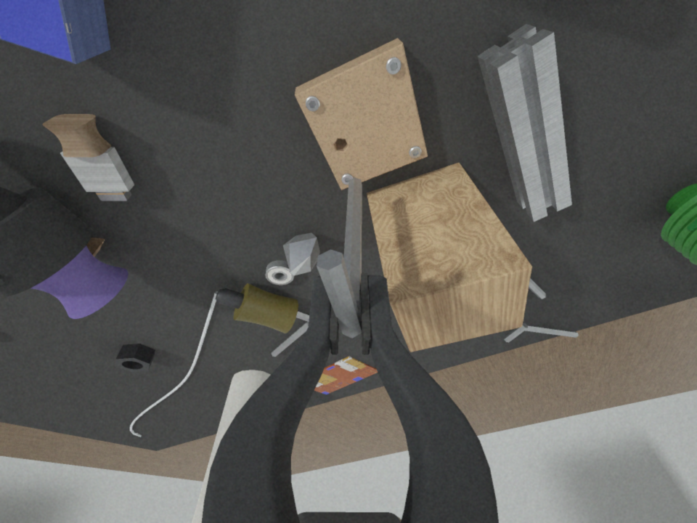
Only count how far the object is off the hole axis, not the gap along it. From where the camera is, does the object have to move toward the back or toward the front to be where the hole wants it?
front
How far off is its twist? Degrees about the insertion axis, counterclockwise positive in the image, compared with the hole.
-11.3
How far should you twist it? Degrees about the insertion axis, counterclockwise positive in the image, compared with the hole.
+11.3
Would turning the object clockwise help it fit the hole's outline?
No.
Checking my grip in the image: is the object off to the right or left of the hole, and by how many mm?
Right, 4 mm
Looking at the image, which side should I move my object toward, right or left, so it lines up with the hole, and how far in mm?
Left, 4 mm
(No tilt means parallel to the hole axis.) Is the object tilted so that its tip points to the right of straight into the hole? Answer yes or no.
yes
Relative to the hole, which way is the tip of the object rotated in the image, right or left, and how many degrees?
Right, 6.3 degrees
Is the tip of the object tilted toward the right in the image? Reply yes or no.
yes
